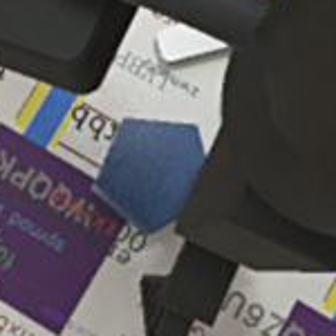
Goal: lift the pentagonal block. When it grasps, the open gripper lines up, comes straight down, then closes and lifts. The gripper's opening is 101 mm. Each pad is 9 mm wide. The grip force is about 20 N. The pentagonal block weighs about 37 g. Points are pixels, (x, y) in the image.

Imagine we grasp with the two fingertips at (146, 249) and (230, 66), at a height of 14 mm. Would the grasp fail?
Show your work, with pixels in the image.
Way in: clear.
The fingers overlap it by 5 mm from their tips.
Width at the pads: 51 mm
Once gripped, the pads press on it about 20° from head-on.
Weight: about 37 g
Center of mass: (153, 173), 12 mm horizontally from the middle of where it's gripped
The pads can hold that.
Answer: No
